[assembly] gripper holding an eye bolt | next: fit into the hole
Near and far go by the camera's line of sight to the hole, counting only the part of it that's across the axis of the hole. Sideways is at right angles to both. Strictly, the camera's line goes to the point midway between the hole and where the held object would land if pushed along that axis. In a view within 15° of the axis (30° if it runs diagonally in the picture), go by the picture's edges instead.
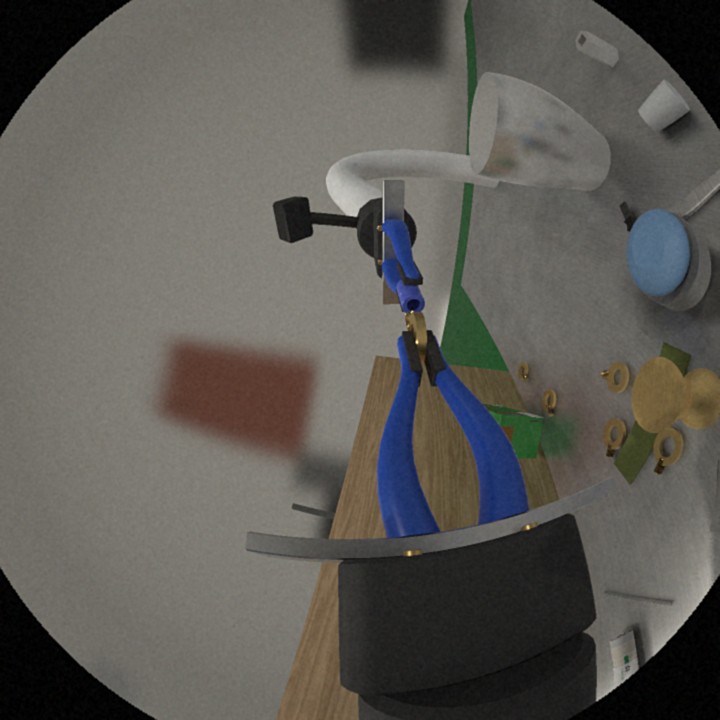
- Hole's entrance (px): [413, 305]
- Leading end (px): [411, 316]
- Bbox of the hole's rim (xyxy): [406, 298, 420, 311]
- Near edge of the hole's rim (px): [411, 299]
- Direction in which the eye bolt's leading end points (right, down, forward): [0.01, -0.66, 0.75]
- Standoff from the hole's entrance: 3.1 mm
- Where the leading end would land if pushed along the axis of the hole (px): [410, 313]
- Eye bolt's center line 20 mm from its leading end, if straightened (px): [418, 338]
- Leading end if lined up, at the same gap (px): [414, 308]

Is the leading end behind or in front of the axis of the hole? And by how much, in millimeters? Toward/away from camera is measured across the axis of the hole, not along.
4.8 mm behind

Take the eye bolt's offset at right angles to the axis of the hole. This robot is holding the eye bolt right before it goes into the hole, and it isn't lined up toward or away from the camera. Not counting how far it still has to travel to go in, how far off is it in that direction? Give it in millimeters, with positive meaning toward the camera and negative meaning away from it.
-4.8 mm

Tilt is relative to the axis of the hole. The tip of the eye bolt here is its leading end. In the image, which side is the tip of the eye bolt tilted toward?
Right

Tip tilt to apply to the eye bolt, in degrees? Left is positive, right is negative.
+2°

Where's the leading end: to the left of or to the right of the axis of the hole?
Left
